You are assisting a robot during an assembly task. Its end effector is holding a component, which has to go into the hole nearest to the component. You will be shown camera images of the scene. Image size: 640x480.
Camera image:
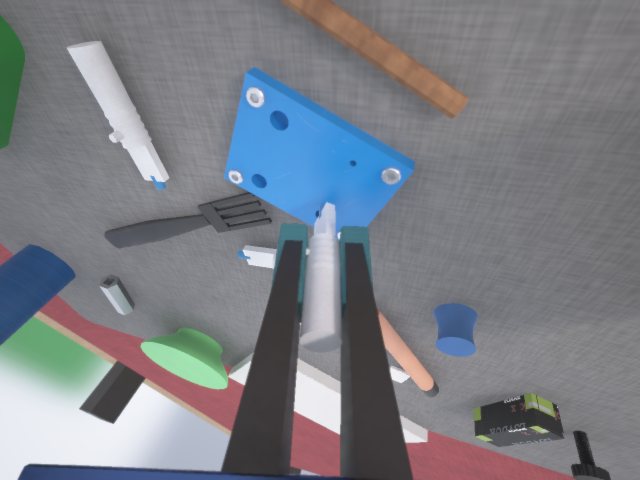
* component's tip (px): (324,207)
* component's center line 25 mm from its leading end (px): (323,247)
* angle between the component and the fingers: 10°
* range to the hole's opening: 13.2 cm

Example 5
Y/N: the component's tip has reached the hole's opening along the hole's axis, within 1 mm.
yes
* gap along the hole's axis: 0.7 mm
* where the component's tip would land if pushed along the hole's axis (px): (325,206)

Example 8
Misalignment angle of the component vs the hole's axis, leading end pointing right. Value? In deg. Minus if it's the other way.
-14

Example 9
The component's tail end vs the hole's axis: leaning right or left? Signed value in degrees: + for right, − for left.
+14

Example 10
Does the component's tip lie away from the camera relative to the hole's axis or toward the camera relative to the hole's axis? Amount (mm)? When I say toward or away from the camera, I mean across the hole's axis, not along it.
5.8 mm toward

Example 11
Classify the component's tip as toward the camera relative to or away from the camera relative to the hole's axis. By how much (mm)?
5.8 mm toward

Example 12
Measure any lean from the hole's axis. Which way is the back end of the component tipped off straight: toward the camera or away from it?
The back end is tipped toward the camera.

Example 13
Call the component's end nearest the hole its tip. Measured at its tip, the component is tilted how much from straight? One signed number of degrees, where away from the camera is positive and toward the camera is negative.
+8°
